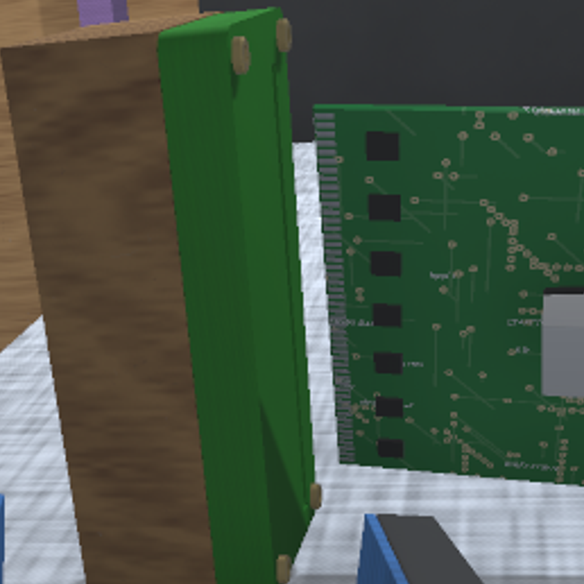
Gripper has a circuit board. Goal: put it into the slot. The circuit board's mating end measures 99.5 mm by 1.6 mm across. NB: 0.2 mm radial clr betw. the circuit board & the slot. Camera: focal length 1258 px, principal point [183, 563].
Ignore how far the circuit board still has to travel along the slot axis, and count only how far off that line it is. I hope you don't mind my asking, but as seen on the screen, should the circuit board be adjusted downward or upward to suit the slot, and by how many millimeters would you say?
Upward, 1.5 mm
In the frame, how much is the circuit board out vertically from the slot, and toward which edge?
1.5 mm, toward the bottom edge
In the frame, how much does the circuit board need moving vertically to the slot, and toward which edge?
1.5 mm, toward the top edge
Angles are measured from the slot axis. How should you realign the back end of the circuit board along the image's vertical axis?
Tilt it up
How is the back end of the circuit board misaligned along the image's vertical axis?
Tilted down
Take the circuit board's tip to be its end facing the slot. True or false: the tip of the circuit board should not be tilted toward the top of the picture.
True
